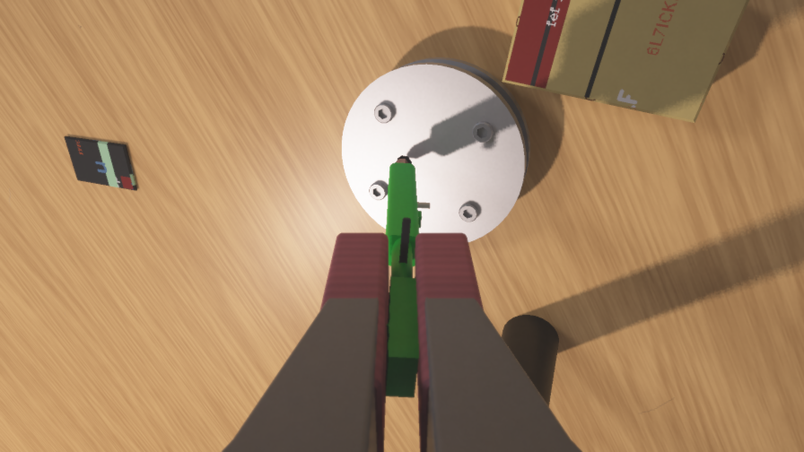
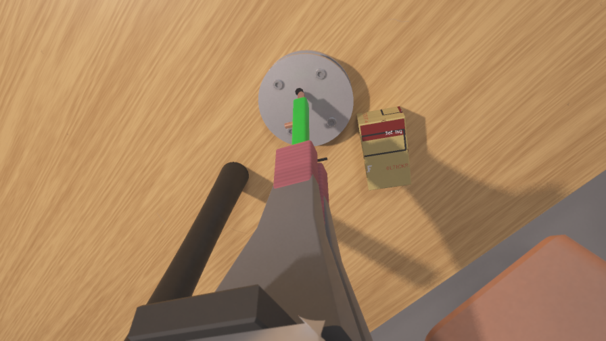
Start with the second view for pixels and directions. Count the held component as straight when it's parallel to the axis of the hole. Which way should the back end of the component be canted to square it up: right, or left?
It should be canted left.
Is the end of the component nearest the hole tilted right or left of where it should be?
left
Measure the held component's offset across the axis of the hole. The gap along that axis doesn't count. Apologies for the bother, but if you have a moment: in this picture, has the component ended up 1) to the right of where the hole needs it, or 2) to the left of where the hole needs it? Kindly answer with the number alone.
1
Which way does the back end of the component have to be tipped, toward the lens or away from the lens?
Toward the lens
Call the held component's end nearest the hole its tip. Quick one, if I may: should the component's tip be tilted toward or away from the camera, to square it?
Away
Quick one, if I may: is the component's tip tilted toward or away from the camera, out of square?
Toward
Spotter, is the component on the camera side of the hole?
Yes
